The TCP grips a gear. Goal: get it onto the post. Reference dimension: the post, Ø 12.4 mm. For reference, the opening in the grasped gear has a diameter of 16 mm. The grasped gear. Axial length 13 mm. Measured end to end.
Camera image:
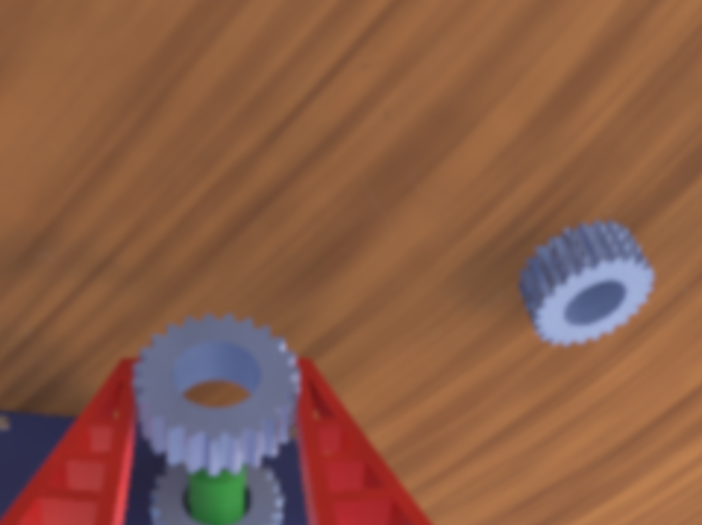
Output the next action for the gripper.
It's lined up and straight, so push it straight on.
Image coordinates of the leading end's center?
(216, 411)
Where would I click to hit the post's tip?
(216, 456)
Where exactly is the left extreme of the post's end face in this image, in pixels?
(196, 456)
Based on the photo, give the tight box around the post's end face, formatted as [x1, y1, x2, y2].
[196, 441, 236, 472]
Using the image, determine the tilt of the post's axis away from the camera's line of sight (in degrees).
30
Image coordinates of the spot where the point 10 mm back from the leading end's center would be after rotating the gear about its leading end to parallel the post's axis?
(216, 383)
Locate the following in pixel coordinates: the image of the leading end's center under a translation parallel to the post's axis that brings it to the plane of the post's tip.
(216, 460)
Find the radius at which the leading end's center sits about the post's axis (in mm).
1.1
